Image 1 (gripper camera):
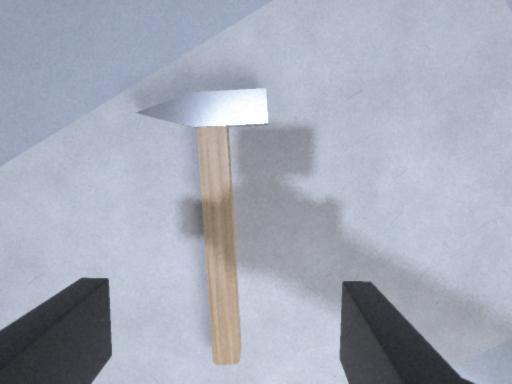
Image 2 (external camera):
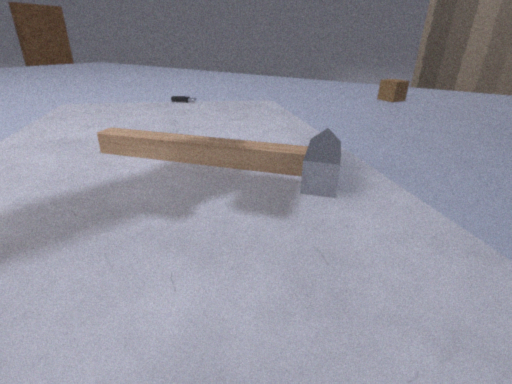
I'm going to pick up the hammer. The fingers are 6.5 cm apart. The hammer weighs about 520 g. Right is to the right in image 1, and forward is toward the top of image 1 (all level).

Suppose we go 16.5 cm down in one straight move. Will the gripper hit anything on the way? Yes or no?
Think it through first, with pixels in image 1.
Path of the gripper's tip: (225, 319) to (248, 214)
Height above the table: 21.7 cm to 5.2 cm
Nothing is in the way.
Answer: No
